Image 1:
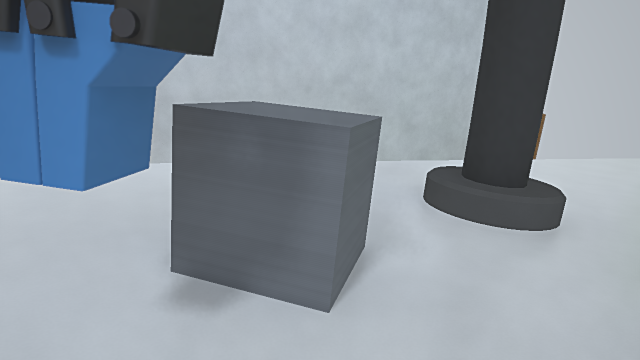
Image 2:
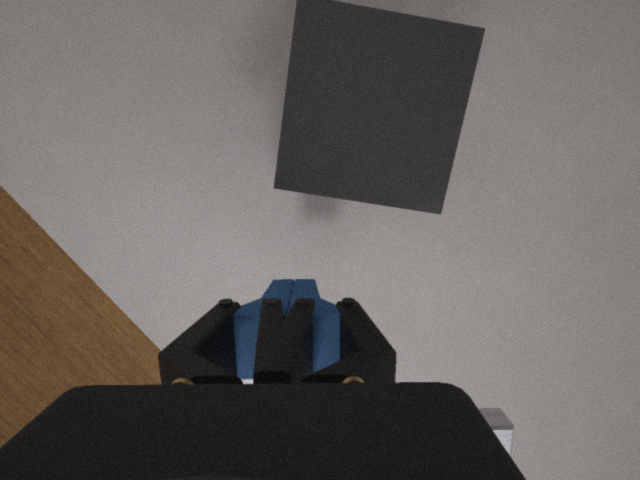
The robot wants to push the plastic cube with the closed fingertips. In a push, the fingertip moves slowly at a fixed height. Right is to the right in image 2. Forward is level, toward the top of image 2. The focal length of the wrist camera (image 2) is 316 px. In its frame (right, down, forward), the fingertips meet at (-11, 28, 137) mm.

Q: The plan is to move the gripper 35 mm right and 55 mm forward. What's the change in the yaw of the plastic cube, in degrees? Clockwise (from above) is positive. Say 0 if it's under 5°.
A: -10

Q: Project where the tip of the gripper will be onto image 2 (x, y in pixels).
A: (381, 175)

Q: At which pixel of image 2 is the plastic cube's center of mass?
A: (361, 125)

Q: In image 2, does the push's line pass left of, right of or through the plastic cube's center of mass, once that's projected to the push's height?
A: Right of it

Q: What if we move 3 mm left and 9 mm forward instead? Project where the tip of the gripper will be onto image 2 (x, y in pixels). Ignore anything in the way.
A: (288, 285)

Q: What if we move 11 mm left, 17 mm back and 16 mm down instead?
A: (275, 322)

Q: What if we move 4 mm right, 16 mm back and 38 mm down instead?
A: (306, 302)
